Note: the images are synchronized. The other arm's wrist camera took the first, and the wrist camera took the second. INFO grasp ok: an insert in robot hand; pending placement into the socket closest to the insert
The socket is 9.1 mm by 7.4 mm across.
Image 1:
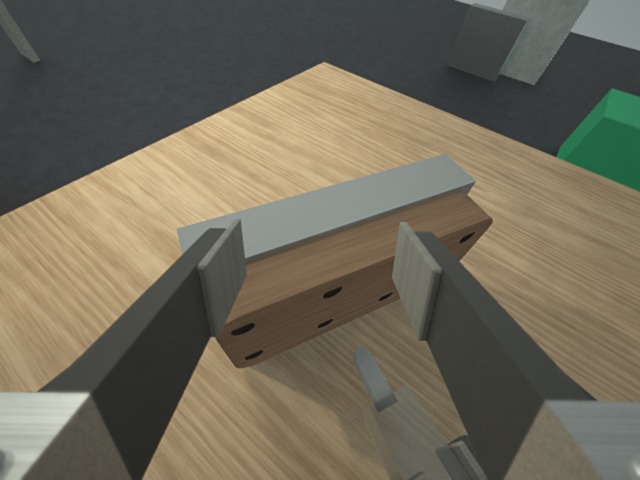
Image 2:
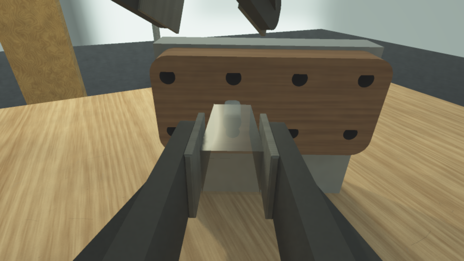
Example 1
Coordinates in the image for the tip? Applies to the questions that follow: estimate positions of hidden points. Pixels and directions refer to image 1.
[358, 350]
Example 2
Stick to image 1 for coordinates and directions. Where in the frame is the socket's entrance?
[332, 292]
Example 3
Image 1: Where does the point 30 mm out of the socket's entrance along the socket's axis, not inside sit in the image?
[370, 361]
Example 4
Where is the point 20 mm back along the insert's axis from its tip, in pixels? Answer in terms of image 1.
[386, 403]
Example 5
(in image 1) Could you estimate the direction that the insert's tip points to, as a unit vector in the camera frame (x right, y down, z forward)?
[-0.43, -0.74, 0.51]
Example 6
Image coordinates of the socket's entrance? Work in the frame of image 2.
[233, 77]
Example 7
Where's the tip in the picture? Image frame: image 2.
[232, 102]
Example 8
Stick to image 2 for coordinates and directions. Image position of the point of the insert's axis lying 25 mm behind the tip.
[232, 127]
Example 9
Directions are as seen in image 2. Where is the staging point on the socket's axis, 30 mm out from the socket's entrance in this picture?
[233, 98]
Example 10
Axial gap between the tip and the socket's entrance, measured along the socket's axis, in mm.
24 mm
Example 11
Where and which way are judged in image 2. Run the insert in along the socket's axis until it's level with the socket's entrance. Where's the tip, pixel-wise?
[232, 85]
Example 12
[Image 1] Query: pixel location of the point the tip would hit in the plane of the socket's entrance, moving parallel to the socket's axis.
[330, 297]
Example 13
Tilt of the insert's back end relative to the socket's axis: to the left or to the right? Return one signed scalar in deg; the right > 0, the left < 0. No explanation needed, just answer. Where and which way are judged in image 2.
0
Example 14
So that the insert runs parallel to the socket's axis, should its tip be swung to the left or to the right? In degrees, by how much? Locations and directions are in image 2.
0°
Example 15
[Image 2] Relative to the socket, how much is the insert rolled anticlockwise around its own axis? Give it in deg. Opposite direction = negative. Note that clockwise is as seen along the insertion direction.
0
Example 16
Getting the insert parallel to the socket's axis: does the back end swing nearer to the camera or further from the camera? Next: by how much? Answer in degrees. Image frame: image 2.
0°
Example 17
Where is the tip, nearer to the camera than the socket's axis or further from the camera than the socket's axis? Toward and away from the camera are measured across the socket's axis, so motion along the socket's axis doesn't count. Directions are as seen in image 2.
Further
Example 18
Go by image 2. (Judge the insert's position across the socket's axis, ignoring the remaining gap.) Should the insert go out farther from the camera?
No
